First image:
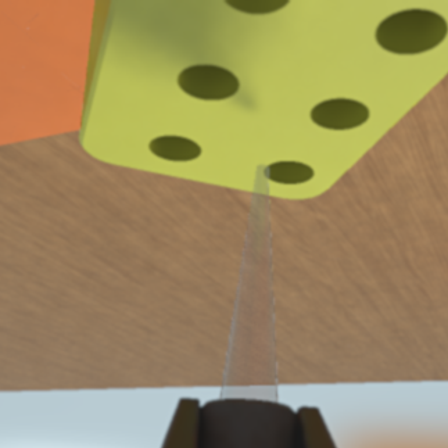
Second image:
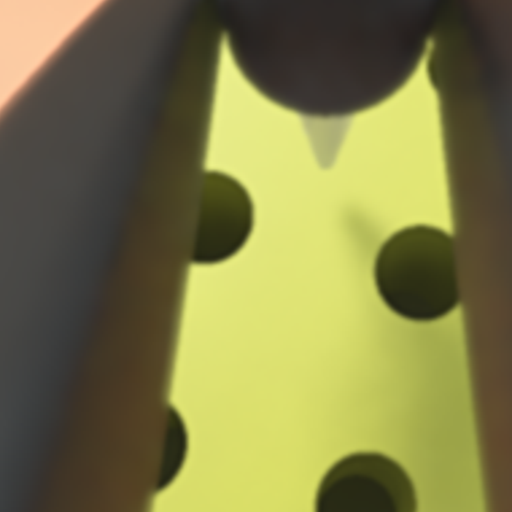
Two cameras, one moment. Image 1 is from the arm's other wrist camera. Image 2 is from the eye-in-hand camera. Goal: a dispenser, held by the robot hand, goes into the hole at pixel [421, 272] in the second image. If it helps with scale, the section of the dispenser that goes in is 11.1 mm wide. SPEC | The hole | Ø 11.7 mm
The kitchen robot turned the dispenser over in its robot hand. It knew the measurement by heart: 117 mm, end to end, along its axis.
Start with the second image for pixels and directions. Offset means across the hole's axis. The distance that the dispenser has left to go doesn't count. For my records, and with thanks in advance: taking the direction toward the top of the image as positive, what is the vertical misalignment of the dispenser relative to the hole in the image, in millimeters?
+10.8 mm
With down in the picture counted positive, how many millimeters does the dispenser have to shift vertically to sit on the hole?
10.8 mm
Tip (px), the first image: (262, 166)
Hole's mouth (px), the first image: (208, 83)
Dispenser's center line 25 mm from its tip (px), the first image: (255, 286)
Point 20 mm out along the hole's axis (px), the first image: (200, 182)
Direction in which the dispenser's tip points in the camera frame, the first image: [0.06, -0.98, 0.20]
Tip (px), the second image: (325, 161)
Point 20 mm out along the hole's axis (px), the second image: (433, 238)
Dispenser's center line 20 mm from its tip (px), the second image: (326, 112)
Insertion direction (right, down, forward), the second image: [-0.07, 0.40, 0.91]
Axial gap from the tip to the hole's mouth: 10.3 mm
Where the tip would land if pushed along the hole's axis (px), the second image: (325, 182)
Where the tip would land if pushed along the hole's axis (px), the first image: (265, 120)
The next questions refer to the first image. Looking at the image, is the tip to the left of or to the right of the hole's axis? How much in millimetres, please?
11.4 mm right
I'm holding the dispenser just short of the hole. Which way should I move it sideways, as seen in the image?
Left.
